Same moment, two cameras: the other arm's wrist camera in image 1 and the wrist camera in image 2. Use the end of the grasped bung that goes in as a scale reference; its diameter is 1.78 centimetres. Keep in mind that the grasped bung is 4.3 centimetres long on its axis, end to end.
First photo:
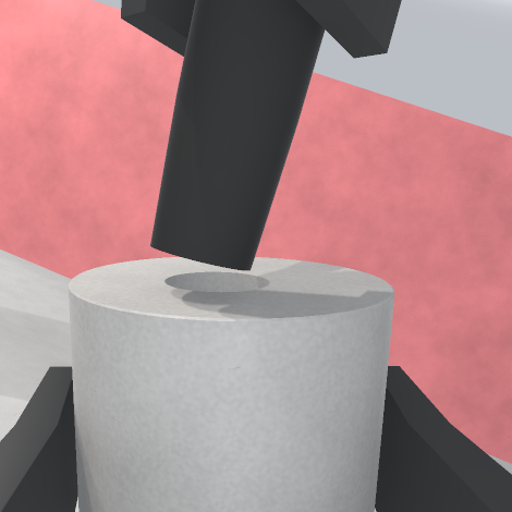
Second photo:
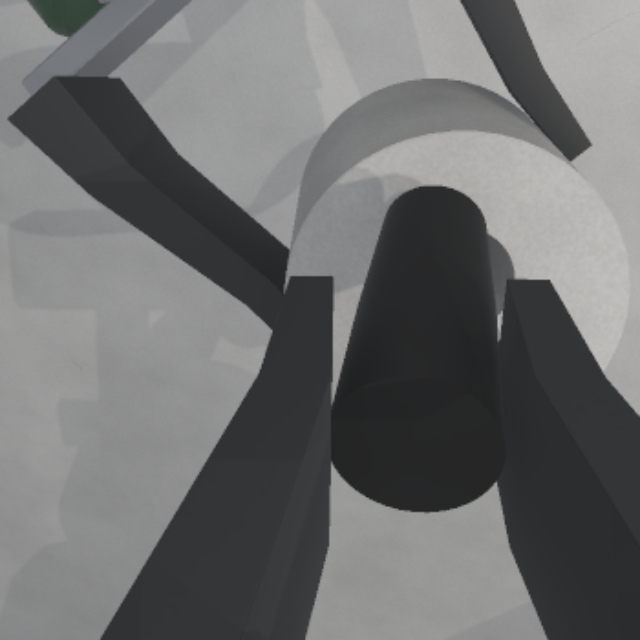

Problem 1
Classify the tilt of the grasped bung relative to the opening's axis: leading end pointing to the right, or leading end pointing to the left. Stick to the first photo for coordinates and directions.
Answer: Left
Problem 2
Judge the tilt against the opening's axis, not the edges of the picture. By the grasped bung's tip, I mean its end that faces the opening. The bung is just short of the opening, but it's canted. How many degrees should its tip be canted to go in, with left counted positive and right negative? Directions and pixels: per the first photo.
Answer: -13°
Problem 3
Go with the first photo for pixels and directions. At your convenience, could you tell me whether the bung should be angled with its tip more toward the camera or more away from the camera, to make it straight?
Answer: Away
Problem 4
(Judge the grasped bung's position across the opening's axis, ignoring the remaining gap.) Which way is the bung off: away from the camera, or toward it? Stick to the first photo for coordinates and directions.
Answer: toward
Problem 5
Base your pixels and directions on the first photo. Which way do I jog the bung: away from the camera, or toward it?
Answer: away
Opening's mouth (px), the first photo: x=216, y=281
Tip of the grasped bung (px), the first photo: x=200, y=257
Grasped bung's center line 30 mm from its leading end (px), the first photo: x=251, y=50
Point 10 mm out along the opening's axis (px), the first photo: x=217, y=222
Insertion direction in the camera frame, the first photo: [0.00, 0.98, 0.22]
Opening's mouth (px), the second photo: x=457, y=280
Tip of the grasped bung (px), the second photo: x=434, y=230
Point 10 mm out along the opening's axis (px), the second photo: x=466, y=307
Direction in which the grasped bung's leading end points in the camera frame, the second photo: [0.14, -0.43, 0.89]
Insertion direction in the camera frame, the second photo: [-0.01, -0.26, 0.97]
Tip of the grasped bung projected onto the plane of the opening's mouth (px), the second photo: x=430, y=217
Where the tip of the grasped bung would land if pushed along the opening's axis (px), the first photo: x=200, y=294
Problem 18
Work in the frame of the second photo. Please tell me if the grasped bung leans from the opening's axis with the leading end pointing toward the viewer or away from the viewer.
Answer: Toward
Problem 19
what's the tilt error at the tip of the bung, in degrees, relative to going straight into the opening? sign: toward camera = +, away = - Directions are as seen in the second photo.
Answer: +8°
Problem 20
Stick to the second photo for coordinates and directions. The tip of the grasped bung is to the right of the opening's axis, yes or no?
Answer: No
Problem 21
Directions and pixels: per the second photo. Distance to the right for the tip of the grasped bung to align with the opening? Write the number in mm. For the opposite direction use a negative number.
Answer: +1.2
